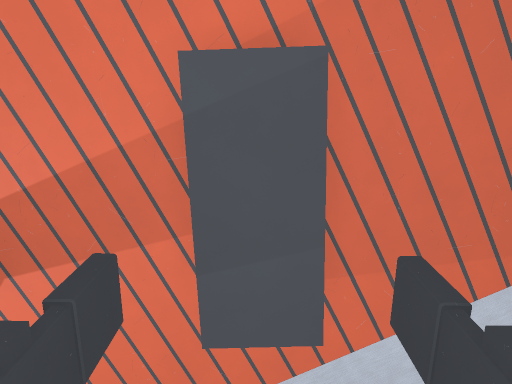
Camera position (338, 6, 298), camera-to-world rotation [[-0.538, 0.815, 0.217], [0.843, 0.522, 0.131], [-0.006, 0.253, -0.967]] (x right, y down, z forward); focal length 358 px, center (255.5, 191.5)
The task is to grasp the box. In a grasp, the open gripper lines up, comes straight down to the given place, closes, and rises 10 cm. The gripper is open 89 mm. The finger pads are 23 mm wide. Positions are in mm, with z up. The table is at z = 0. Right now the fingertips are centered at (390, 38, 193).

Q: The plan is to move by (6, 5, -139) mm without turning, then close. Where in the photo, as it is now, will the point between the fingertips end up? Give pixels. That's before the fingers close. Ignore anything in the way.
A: (258, 198)

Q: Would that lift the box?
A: Yes

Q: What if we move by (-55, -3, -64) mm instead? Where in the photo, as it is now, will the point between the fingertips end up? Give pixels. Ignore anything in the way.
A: (315, 125)

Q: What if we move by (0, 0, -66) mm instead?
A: (257, 222)
